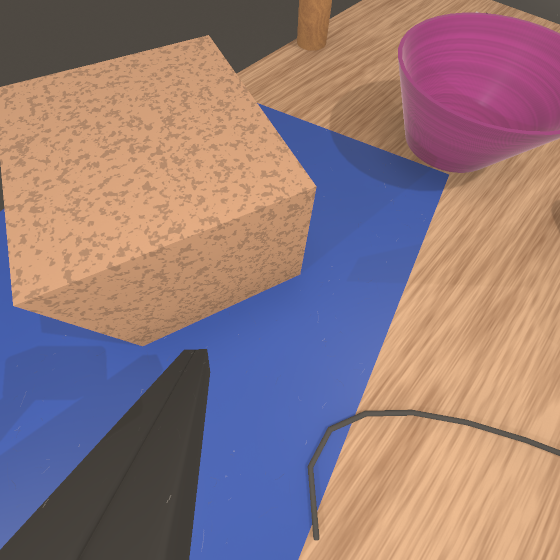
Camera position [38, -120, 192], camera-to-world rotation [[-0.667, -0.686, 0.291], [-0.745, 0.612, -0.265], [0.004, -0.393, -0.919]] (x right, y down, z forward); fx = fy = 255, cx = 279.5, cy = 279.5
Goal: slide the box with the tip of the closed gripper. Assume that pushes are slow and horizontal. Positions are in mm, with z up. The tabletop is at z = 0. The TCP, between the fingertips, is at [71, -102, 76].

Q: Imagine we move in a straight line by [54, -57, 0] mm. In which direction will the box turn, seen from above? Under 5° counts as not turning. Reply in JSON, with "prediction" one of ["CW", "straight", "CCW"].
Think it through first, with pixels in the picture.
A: The push goes from [198, 359] to [227, 213].
In the picture, it goes mostly up.
The center of mass is at [174, 198]. Projected to the push's height, it's at [158, 168].
The push's line passes right of the center of mass.
Pushing up, right of the center of mass, turns it counterclockwise.
Answer: {"prediction": "CCW"}

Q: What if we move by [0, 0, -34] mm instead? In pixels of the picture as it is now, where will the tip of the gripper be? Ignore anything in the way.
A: [216, 365]

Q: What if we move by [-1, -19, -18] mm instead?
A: [238, 339]

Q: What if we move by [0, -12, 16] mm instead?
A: [212, 333]
